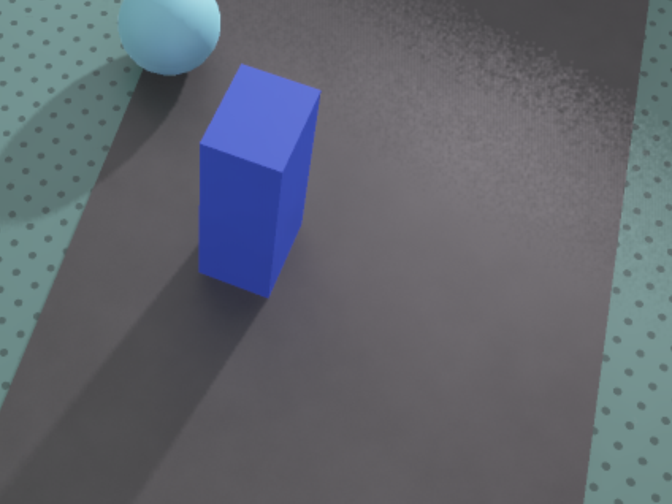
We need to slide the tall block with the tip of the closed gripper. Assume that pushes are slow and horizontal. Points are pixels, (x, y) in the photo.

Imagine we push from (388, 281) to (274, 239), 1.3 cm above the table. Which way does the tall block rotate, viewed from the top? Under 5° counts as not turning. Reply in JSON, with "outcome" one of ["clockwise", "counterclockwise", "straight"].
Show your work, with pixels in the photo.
In the photo, it goes mostly left.
The center of mass is at (255, 187). Projected to the push's height, it's at (252, 231).
The push's line passes through the center of mass.
Pushing left, through the center of mass, slides it with almost no turn.
Answer: {"outcome": "straight"}
